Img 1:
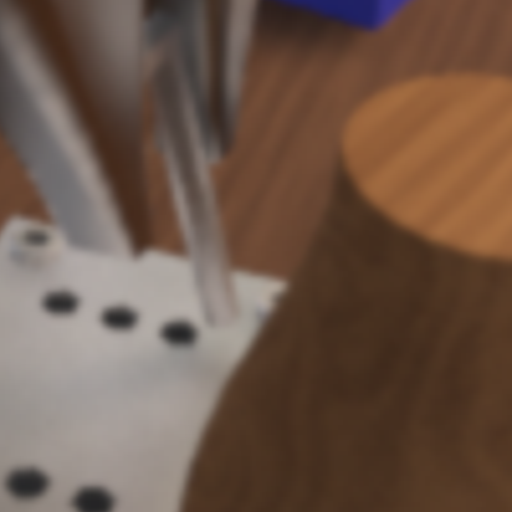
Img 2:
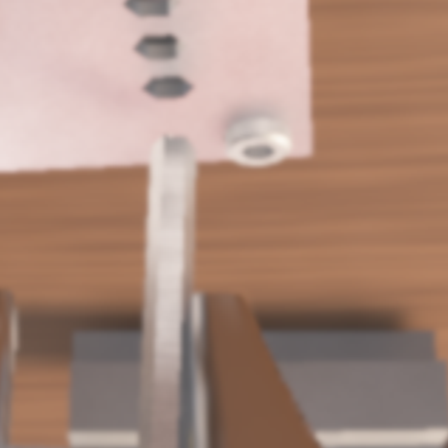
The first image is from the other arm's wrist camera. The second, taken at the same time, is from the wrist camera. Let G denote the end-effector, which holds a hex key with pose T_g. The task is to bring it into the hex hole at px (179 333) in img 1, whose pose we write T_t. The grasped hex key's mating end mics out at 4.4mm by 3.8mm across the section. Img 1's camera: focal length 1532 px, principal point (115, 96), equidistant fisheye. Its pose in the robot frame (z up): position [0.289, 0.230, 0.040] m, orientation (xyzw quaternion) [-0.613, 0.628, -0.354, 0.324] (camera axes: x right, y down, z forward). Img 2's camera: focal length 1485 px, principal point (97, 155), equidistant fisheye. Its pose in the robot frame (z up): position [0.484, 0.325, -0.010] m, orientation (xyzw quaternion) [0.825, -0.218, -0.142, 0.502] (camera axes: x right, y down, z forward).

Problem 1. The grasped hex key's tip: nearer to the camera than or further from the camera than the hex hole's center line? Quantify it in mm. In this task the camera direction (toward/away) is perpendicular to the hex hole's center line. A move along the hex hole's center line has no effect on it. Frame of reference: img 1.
1.3 mm nearer

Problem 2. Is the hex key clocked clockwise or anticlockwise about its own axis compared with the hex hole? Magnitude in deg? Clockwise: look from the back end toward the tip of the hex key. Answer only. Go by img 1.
8.2° clockwise

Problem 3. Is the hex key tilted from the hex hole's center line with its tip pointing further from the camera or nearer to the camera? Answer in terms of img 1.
nearer

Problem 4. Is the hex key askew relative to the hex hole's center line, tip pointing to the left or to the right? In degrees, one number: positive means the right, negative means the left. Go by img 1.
14.7

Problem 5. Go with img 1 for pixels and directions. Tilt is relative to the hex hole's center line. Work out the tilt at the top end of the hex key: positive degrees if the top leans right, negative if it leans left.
-14.7°
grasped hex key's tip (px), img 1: (223, 319)
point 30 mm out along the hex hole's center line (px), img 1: (193, 125)
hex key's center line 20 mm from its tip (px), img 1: (190, 177)
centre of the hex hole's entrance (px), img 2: (167, 87)
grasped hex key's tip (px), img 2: (173, 146)
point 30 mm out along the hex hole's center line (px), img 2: (169, 380)
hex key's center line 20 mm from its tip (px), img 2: (168, 308)
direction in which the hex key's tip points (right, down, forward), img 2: [0.06, -0.74, 0.67]
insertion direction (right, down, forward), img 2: [0.02, -0.89, 0.46]
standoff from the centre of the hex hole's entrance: 3.8 mm
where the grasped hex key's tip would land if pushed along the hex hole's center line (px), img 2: (173, 113)
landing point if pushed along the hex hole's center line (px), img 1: (221, 343)
